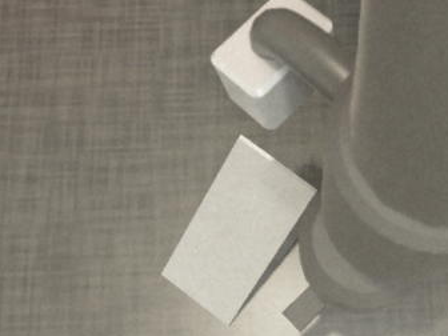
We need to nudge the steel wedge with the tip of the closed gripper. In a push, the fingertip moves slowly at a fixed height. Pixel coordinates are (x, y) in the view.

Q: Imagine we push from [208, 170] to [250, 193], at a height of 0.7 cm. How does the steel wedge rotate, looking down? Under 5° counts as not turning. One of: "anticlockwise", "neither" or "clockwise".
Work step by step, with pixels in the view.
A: In the view, it goes mostly right.
The center of mass is at [250, 221]. Projected to the push's height, it's at [252, 225].
The push's line passes above the center of mass.
Pushing right, above the center of mass, turns it clockwise.
Answer: clockwise
